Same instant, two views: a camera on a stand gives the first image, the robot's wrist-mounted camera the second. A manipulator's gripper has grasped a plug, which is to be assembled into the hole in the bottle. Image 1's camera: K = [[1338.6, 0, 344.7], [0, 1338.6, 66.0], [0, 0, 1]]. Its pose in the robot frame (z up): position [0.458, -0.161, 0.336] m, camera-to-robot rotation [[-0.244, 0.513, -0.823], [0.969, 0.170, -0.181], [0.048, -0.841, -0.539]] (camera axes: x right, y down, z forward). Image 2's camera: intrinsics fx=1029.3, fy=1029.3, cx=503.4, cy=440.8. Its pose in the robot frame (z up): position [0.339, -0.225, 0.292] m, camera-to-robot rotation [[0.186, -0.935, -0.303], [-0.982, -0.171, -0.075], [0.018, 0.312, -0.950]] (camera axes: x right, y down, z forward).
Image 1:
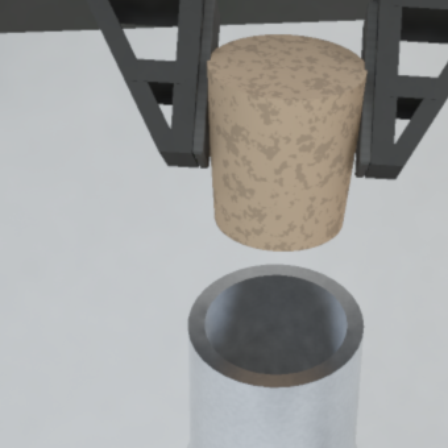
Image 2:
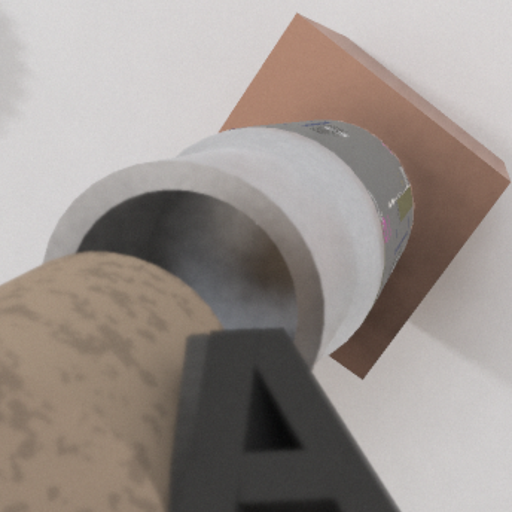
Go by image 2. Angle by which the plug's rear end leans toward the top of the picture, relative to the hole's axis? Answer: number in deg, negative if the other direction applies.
-8
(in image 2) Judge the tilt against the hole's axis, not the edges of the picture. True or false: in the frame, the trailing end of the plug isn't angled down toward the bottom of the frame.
False
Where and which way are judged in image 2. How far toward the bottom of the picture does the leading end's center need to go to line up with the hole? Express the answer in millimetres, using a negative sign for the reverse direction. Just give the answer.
-1.3
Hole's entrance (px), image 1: (276, 322)
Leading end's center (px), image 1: (279, 217)
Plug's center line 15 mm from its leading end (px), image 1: (284, 123)
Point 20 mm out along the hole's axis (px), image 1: (278, 218)
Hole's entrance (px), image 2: (183, 306)
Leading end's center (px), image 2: (116, 369)
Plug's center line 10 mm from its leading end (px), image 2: (67, 426)
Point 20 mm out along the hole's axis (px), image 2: (109, 355)
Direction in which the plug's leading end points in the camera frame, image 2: [-0.01, -0.45, 0.89]
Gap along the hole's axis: 19.2 mm
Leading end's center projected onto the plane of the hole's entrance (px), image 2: (185, 319)
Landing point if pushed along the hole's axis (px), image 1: (276, 316)
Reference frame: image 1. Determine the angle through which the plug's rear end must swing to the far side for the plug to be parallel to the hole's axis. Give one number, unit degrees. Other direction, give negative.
-8
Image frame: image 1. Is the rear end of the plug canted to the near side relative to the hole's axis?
No
